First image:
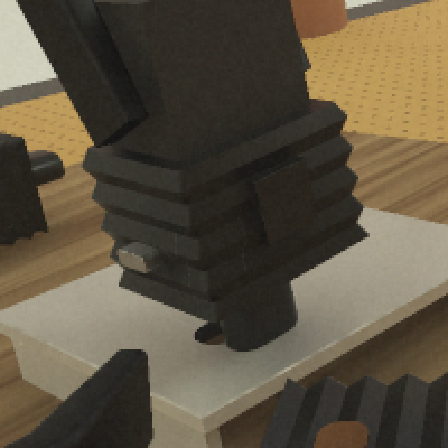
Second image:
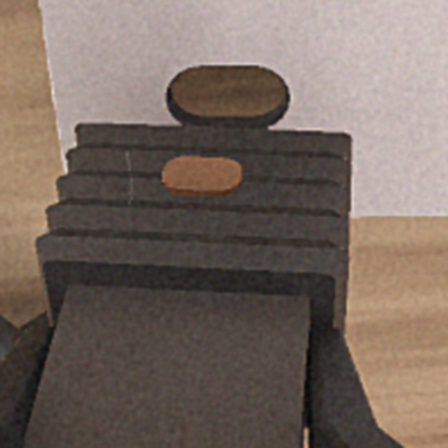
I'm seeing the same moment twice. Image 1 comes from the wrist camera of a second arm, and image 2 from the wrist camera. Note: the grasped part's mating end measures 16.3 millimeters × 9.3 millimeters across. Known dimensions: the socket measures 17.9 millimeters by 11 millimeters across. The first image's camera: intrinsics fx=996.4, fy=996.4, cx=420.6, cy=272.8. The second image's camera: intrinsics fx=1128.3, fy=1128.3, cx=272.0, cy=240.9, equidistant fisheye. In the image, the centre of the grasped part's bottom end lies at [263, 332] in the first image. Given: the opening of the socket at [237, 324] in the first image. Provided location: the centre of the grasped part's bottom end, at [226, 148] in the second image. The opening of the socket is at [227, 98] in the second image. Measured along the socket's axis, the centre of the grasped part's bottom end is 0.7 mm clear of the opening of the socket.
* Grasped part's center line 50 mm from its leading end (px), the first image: [203, 89]
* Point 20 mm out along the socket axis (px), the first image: [220, 233]
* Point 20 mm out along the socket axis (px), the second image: [223, 178]
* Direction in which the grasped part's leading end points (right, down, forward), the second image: [0.07, -0.65, 0.75]
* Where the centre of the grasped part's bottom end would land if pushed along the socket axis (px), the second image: [226, 146]
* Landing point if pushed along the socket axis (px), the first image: [263, 335]
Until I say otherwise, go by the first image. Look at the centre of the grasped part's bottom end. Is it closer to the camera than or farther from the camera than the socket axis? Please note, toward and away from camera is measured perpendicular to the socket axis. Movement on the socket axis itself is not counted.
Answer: Closer
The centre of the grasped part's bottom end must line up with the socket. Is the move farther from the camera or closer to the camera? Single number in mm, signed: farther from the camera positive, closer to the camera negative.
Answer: +7.5
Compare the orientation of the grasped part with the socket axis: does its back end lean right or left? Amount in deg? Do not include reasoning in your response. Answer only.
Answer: Left, 3.2 degrees
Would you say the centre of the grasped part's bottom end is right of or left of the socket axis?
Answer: Right
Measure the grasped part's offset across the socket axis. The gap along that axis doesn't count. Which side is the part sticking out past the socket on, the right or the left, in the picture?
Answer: right
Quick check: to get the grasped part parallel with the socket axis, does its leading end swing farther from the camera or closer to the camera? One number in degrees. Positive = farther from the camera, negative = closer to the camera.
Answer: -2.5
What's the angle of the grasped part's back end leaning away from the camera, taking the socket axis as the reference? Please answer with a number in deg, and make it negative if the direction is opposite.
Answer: -2.5
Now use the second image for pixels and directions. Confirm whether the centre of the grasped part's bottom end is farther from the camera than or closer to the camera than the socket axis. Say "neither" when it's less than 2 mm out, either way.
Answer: Farther
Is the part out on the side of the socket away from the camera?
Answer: Yes
